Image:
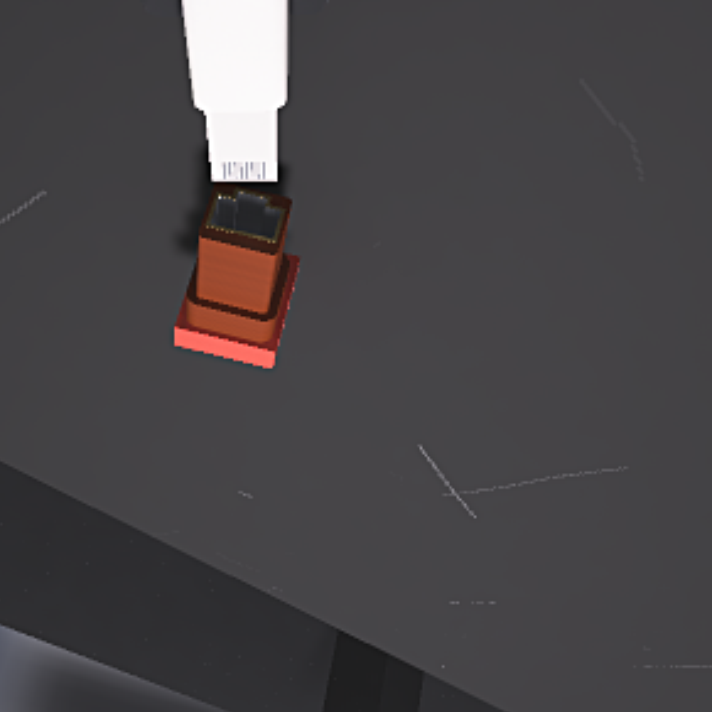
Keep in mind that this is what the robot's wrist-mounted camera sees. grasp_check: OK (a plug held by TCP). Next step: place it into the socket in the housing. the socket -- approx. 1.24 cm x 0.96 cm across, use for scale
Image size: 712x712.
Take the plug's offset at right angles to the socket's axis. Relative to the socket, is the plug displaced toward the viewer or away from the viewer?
Away from the viewer
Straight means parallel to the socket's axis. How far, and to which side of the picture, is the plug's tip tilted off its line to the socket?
8° to the right
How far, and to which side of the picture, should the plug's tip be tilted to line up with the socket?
8° to the left
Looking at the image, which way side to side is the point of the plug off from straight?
Right
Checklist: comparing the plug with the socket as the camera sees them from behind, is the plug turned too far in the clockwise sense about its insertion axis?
No
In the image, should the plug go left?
No
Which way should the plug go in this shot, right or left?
It should go right.
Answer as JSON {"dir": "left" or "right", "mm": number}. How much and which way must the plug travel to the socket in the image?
{"dir": "right", "mm": 1}
